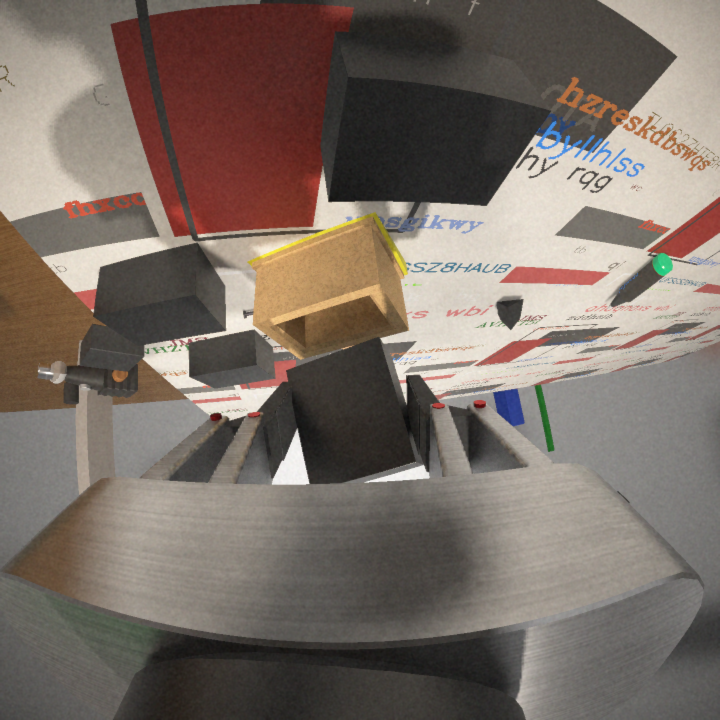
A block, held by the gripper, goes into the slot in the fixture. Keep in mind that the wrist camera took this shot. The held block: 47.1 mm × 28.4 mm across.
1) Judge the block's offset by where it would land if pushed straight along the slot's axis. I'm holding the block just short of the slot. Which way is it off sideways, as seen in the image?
Right.

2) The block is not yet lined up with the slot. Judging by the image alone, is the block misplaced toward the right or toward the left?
Toward the right

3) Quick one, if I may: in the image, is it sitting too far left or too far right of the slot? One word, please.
right

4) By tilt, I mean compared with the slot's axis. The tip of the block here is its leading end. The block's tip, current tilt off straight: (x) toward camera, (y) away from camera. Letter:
x

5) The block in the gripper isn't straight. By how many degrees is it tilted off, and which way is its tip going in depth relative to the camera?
2°, tip toward the camera

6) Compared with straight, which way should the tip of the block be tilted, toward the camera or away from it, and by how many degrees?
Away from the camera, 2°

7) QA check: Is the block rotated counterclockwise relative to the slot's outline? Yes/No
No

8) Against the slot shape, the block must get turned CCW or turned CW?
CCW

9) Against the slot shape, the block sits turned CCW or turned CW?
CW

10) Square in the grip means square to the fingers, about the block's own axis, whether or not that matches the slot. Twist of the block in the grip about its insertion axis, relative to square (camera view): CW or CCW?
CCW

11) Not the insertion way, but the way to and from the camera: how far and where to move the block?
9 mm closer to the camera

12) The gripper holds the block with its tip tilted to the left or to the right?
The tip is tilted to the left.

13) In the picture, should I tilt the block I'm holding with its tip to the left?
No

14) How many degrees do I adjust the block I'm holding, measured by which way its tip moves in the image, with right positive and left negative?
9°
